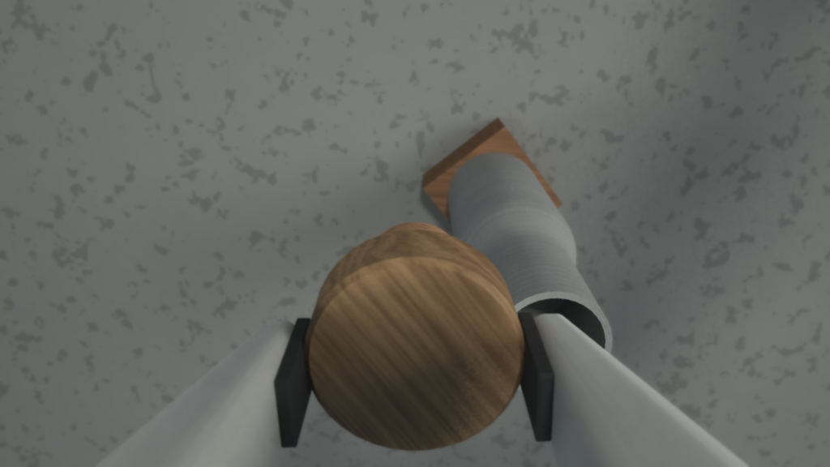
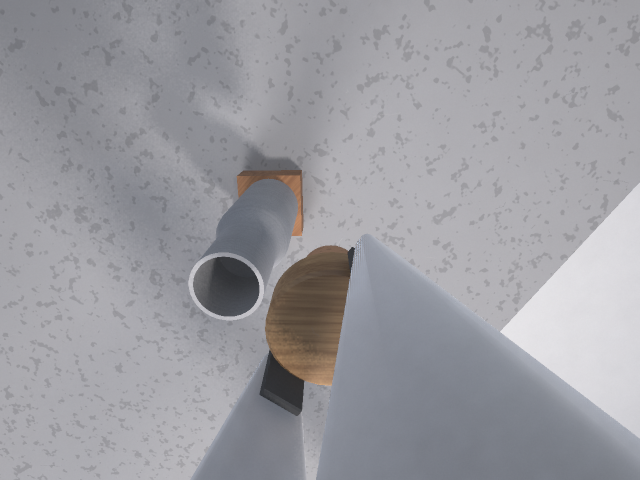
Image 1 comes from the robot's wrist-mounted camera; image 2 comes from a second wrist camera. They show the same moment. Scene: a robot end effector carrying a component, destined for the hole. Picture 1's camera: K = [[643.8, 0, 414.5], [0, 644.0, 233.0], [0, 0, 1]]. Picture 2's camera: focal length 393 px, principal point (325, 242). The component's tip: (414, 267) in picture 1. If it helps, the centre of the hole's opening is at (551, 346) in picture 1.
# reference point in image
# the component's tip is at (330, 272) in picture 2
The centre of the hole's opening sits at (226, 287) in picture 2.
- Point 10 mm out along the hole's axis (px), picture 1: (560, 368)
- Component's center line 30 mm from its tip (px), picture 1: (414, 335)
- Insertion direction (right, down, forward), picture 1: [0.00, -0.34, 0.94]
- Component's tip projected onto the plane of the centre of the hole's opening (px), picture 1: (414, 250)
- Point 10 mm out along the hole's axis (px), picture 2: (219, 299)
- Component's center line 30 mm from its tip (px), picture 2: (331, 315)
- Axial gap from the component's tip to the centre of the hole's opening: 10 mm
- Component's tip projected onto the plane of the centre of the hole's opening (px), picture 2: (330, 261)
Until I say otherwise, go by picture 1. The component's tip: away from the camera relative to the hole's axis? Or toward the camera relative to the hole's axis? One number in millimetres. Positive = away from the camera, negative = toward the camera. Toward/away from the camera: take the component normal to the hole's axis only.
-33
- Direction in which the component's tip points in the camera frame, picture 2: [0.00, -0.34, 0.94]
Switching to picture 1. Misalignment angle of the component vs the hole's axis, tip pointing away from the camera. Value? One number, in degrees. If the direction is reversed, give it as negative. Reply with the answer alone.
0
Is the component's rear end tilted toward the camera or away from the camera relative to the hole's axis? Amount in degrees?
0 degrees
